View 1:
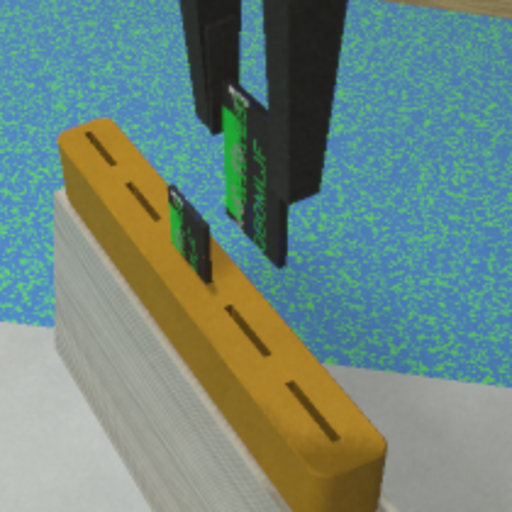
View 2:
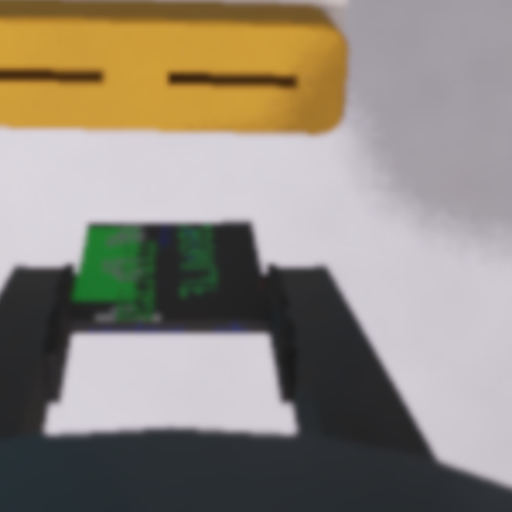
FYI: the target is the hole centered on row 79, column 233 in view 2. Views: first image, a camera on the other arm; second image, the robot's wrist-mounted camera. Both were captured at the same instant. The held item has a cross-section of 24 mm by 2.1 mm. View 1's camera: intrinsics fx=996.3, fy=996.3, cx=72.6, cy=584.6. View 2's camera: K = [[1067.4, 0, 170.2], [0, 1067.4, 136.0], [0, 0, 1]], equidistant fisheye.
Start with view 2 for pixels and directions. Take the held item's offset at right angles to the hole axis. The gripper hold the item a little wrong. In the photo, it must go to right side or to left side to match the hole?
Right side
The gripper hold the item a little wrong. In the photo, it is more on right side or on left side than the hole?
Left side
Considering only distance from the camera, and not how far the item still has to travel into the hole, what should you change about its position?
Move it closer to the camera
